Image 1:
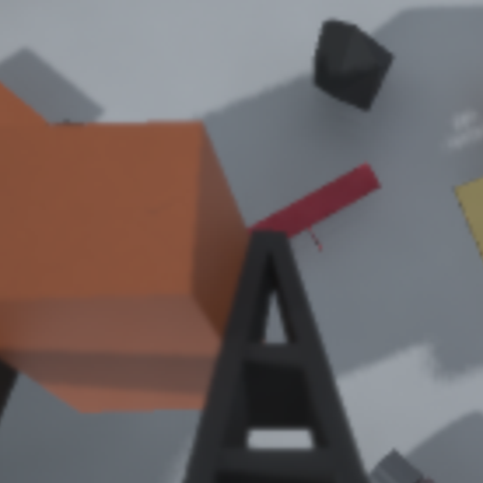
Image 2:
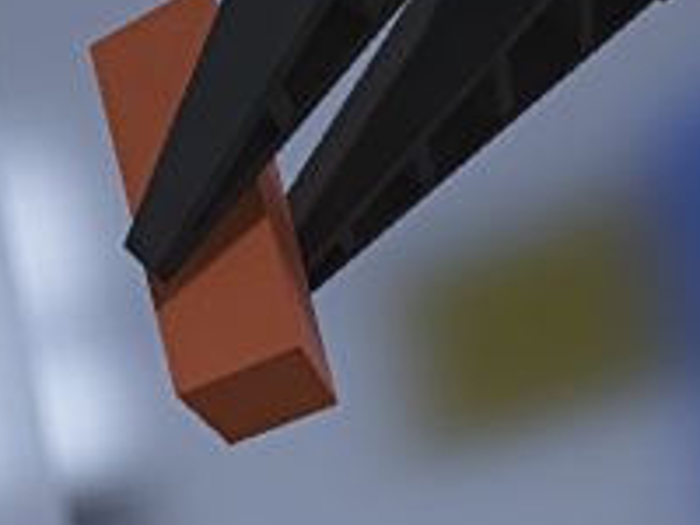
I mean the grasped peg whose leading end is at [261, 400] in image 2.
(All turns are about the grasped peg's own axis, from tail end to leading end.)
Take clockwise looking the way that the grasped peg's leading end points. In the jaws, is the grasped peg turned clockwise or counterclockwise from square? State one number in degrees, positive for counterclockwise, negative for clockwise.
2
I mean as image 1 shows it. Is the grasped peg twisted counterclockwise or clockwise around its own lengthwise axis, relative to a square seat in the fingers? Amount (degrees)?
Counterclockwise, 2 degrees
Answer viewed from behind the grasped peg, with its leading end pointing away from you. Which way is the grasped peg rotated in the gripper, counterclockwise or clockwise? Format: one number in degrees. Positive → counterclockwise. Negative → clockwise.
2
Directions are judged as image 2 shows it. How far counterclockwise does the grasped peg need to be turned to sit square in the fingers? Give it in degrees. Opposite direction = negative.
2
